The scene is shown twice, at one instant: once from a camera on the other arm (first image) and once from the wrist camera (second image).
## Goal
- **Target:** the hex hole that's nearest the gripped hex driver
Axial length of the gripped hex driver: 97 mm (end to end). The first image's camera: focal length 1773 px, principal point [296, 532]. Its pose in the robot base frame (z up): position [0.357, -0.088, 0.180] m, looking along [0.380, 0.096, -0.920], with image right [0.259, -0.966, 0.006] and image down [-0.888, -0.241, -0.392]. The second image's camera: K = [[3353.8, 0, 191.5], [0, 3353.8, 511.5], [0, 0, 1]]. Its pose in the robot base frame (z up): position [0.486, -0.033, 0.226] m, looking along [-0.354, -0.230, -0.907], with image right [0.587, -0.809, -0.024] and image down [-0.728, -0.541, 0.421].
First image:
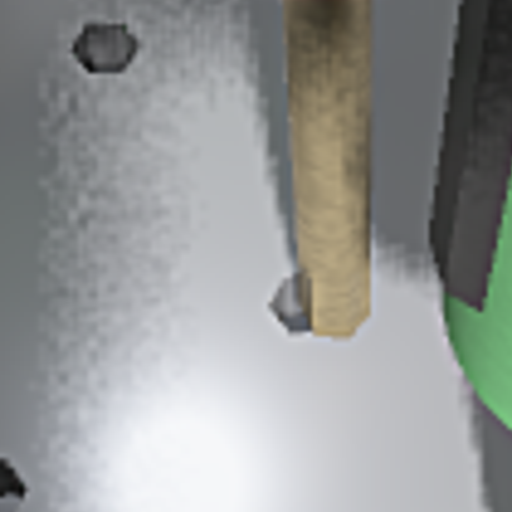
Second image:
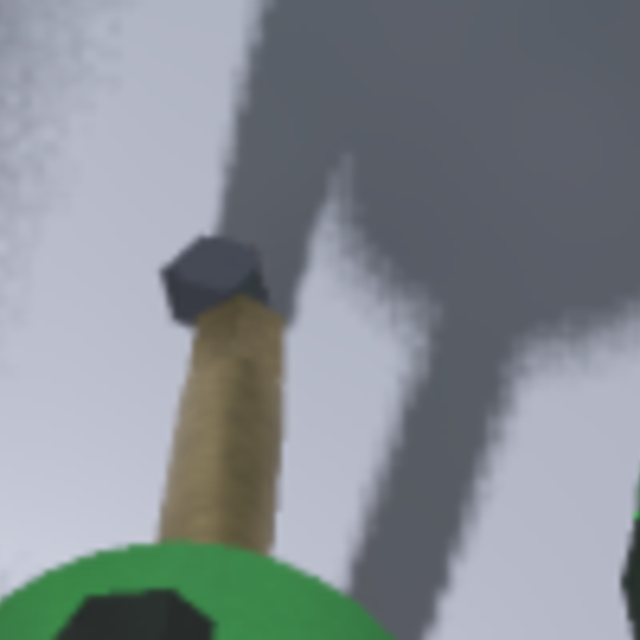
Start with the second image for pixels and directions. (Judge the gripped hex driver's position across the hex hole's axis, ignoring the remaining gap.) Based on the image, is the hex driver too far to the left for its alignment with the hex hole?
No

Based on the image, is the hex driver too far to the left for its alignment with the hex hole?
No

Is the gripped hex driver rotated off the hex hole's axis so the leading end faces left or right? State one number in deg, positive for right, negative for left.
2

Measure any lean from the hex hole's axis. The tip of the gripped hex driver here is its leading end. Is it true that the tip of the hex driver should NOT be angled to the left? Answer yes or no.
no

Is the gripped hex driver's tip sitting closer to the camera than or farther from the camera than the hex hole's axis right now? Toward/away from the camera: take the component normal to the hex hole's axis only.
farther

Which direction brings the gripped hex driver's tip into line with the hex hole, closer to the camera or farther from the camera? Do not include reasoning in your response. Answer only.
closer
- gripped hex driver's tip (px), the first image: [335, 313]
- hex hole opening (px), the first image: [306, 302]
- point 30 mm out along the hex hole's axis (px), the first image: [311, 72]
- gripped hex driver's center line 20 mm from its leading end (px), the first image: [331, 169]
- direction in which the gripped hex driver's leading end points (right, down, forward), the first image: [0.03, 0.39, 0.92]
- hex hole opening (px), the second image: [214, 286]
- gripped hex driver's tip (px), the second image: [241, 339]
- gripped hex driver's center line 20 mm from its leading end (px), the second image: [222, 482]
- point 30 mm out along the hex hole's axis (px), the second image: [202, 515]
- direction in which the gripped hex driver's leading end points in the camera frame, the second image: [0.06, -0.40, 0.91]
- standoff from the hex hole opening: 1 mm
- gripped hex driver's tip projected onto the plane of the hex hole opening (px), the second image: [241, 329]
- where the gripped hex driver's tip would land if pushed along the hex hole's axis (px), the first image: [335, 322]

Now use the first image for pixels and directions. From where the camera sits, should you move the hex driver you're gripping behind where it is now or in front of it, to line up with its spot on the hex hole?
Behind

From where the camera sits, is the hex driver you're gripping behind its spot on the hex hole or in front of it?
In front

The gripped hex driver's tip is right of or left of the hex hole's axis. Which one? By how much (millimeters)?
2 mm right

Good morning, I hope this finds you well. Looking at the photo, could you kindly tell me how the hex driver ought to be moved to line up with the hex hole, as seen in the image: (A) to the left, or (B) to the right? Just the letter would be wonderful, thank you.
A
